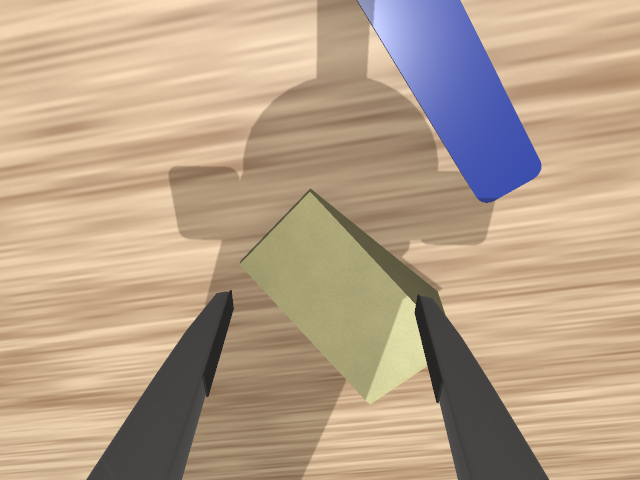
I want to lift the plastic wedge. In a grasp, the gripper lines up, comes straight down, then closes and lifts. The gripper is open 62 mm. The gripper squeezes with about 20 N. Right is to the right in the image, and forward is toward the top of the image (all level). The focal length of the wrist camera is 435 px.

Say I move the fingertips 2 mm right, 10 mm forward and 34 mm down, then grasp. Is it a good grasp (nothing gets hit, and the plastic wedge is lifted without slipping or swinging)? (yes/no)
no

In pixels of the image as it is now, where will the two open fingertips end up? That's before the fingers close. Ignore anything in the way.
(251, 224) and (409, 228)

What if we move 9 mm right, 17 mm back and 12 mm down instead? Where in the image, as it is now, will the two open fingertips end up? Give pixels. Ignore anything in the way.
(267, 312) and (429, 316)

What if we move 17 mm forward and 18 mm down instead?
(237, 229) and (412, 233)
